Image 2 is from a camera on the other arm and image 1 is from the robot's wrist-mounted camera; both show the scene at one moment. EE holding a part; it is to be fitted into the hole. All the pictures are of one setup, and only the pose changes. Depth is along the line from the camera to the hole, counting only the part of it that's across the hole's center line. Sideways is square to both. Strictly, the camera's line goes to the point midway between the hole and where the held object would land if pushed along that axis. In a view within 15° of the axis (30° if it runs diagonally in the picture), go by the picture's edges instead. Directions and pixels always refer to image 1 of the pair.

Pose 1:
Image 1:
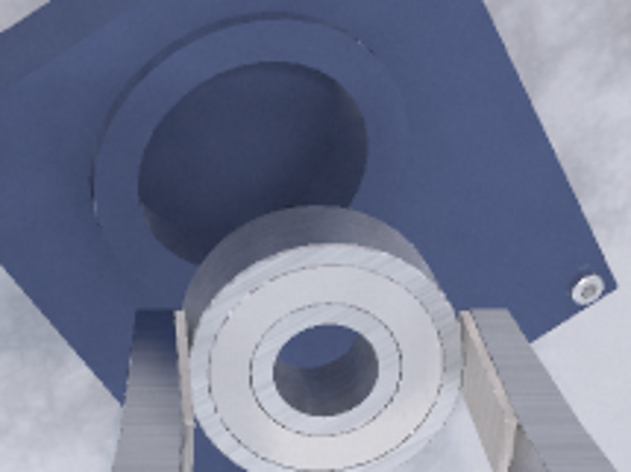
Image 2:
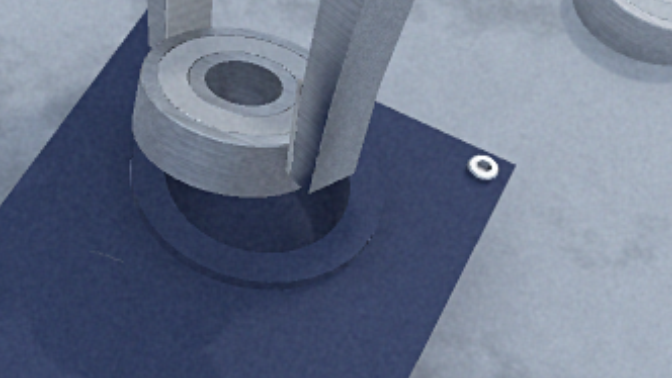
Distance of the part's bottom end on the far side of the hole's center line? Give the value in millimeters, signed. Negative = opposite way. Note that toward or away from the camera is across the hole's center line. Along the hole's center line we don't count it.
11

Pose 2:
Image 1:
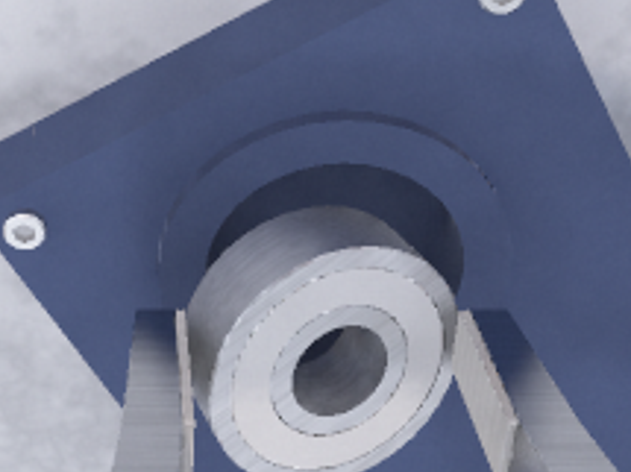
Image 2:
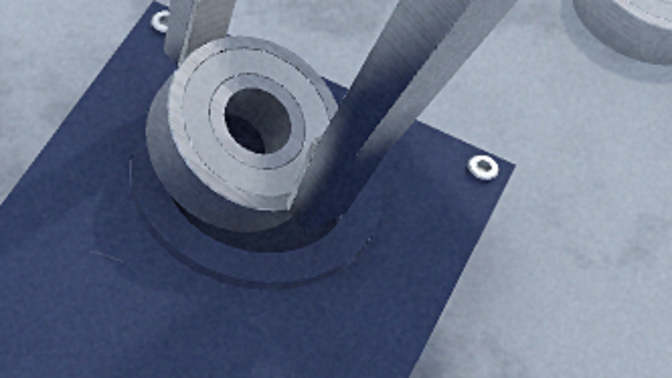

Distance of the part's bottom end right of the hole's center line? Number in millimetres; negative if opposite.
-6

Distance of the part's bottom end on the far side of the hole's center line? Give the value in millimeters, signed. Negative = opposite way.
2

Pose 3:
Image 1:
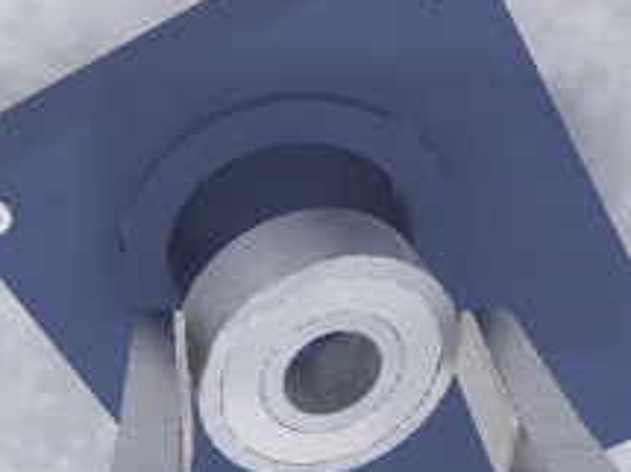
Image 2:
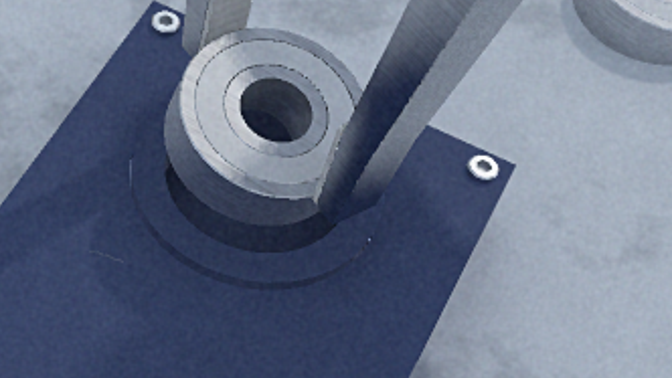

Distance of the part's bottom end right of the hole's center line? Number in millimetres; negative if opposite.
-1

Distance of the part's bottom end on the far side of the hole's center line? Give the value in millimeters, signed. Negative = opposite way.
2

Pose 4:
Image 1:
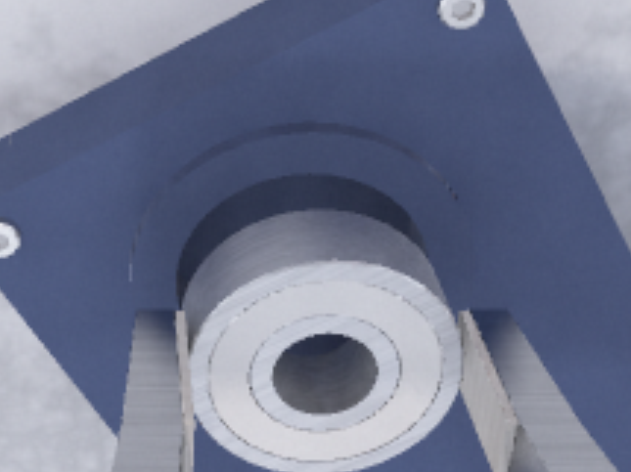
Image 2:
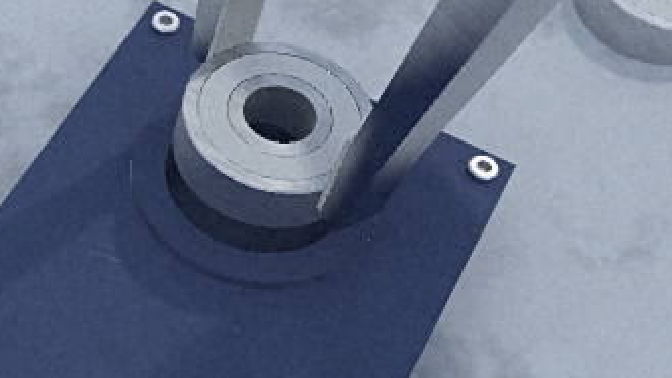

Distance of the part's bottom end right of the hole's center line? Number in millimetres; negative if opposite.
0

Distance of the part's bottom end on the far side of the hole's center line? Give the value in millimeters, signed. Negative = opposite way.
0
